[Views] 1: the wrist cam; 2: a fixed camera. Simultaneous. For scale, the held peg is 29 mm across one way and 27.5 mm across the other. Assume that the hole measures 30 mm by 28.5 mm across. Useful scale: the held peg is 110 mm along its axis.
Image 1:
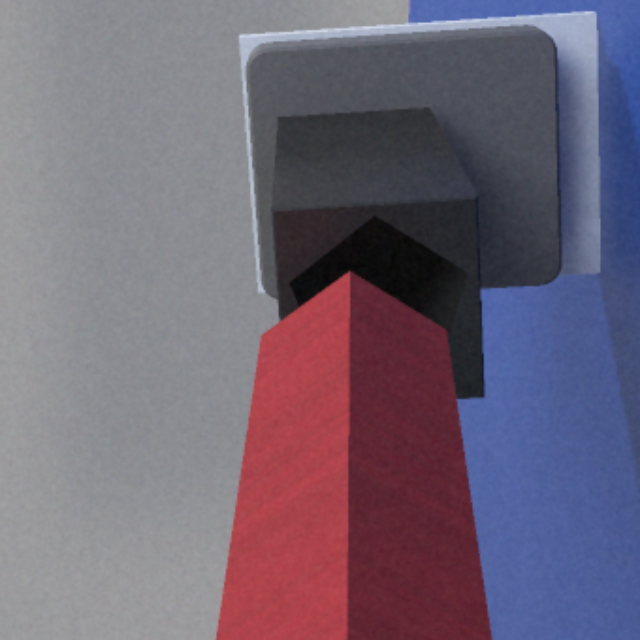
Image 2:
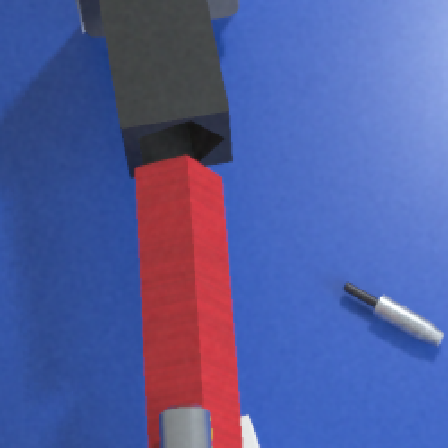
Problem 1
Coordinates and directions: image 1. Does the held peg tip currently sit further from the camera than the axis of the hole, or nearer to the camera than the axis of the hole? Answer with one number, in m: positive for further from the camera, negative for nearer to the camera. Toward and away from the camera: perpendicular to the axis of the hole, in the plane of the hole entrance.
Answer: 0.0026

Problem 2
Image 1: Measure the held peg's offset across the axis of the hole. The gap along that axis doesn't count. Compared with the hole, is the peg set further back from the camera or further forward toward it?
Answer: Further back

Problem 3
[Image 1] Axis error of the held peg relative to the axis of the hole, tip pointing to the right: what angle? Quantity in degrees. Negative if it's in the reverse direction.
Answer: 3

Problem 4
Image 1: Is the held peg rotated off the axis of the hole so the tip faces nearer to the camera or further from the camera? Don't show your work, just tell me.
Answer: nearer

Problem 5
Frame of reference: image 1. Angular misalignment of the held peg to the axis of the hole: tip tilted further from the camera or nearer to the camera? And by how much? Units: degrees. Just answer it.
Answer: 6 deg nearer

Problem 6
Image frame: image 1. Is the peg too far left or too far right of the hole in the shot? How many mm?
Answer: Left, 5.3 mm

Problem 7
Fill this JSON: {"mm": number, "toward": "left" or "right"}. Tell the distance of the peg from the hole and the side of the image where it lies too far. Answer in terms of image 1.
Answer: {"mm": 5.3, "toward": "left"}
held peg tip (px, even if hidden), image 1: (354, 355)
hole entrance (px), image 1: (379, 305)
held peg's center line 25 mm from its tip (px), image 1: (354, 439)
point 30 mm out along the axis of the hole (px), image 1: (392, 373)
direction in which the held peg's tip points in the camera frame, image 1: [0.08, -0.32, 0.94]
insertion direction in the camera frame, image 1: [0.04, -0.22, 0.98]
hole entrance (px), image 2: (178, 145)
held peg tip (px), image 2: (175, 177)
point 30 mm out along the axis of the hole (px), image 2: (193, 224)
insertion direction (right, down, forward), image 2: [-0.19, -0.88, 0.43]
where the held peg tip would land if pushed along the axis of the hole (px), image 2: (168, 139)
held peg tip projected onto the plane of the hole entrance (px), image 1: (350, 324)

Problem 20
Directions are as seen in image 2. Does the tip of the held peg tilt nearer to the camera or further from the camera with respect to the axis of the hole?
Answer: further
